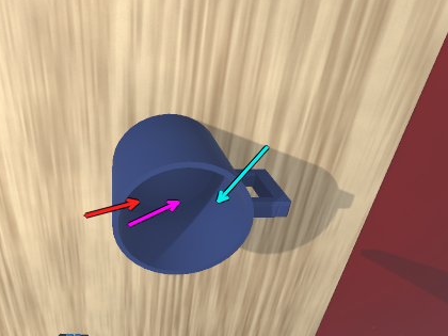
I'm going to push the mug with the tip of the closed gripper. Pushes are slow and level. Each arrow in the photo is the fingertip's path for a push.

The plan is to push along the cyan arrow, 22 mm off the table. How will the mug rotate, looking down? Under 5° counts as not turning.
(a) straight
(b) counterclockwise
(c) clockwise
c
